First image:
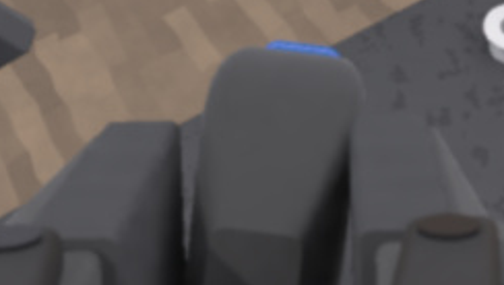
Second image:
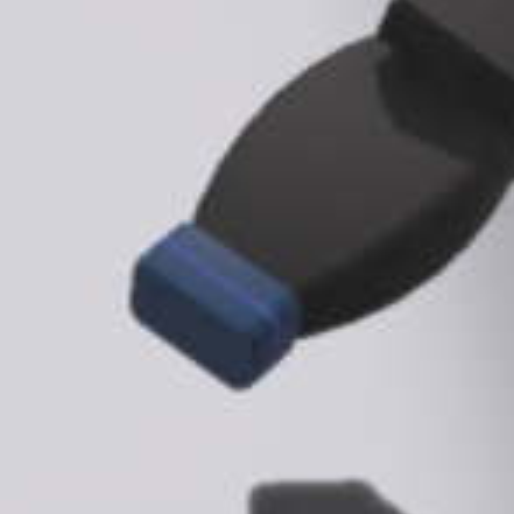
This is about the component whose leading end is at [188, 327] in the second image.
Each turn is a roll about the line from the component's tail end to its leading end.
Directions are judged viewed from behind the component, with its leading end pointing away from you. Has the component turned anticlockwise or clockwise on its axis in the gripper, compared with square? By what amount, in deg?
clockwise, 9 degrees
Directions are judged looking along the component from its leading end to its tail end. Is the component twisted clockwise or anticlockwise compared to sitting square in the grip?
anticlockwise
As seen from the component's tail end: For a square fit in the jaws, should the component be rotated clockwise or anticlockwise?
anticlockwise
